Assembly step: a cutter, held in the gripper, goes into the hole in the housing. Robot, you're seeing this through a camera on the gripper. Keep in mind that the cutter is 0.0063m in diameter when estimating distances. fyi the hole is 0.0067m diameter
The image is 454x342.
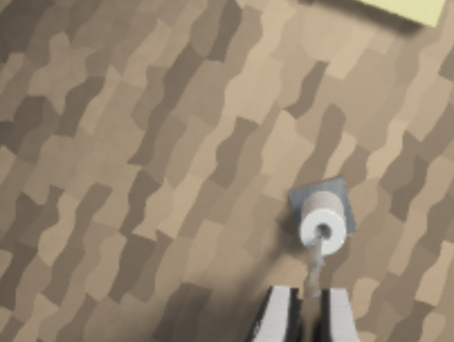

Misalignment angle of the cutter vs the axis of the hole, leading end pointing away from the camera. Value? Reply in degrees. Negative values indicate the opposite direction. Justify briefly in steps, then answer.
Leading end at (318, 240)
30 mm back along its center line: (312, 297)
If it were straight, that would be at (317, 286)
The difference has a component of 11.7 px further from the camera
At about 3.17 px/mm, that's 11.7 / 3.17 = 3.7 mm
Its back end leans asin(3.7 / 30) = 7° that way, so its leading end points nearer to the camera
Answer: -7

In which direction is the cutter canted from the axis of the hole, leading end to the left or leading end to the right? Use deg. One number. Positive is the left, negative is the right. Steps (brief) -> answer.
Leading end at (318, 240)
30 mm back along its center line: (312, 297)
If it were straight, that would be at (317, 286)
The difference has a component of 4.8 px to the left
At about 3.18 px/mm, that's 4.8 / 3.18 = 1.5 mm
Its back end leans asin(1.5 / 30) = 3° that way, so its leading end points to the right
Answer: -3

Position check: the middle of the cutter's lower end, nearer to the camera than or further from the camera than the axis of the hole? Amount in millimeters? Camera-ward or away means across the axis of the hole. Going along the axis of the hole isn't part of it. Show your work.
Leading end at (318, 240), hole at (322, 232)
Gap along the axis ≈ 2.0 mm
Pushed straight in, it lands at (318, 238)
Its miss has a component of 5.3 px further from the camera
Scale that way ≈ 2.68 px/mm
Offset = 5.3 / 2.68 = 2.0 mm
Answer: 2.0 mm further
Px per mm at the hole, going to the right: 2.7
